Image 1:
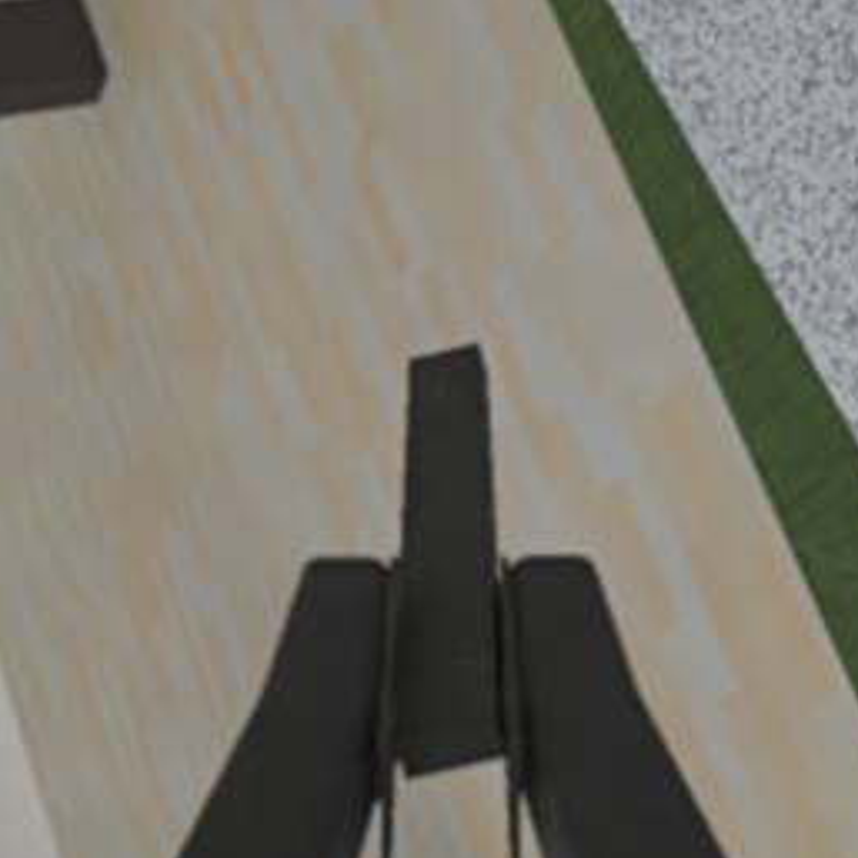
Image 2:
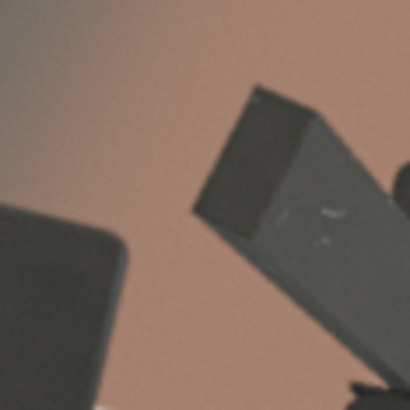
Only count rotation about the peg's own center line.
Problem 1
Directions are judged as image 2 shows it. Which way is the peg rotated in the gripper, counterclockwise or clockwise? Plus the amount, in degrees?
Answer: Clockwise, 15 degrees
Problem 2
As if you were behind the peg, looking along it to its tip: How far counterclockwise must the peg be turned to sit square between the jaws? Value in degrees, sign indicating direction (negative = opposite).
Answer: -15
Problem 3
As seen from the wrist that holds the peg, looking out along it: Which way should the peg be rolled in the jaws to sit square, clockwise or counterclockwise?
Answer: Clockwise
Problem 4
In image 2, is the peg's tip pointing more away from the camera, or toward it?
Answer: Toward
